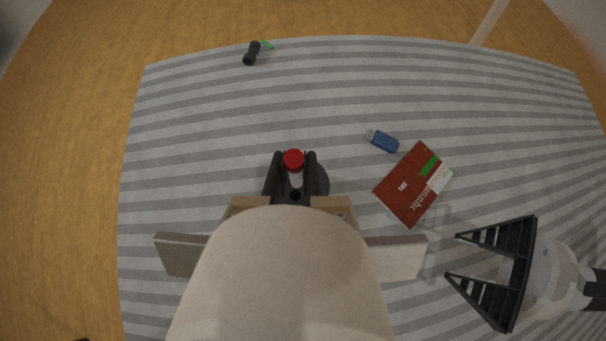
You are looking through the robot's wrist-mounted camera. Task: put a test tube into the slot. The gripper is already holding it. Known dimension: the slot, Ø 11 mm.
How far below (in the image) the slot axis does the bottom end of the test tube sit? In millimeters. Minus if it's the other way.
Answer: -4.2
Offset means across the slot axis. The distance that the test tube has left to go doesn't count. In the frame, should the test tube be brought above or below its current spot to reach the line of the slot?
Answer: Below
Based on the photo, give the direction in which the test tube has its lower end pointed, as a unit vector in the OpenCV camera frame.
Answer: [0.00, 0.24, 0.97]
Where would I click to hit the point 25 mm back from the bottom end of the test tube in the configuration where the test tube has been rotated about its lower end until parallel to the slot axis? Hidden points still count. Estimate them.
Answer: (296, 173)
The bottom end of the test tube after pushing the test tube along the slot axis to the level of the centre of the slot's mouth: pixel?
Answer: (297, 190)
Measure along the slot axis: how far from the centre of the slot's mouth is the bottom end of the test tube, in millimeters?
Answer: Unclear when looking along the axis: probably 11 to 36 mm. A look from the side would settle it.
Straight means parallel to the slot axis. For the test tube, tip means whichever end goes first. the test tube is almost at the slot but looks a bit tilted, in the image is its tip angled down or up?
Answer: its tip is angled up.
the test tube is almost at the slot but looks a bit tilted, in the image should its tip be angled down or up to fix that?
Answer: its tip should be angled down.
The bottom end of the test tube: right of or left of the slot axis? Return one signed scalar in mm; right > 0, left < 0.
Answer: +2.0
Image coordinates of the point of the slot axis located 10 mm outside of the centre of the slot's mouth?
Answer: (295, 192)
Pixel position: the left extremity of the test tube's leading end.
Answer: (291, 182)
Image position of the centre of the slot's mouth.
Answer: (295, 195)
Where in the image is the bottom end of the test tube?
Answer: (296, 182)
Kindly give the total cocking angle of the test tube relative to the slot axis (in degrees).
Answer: 5
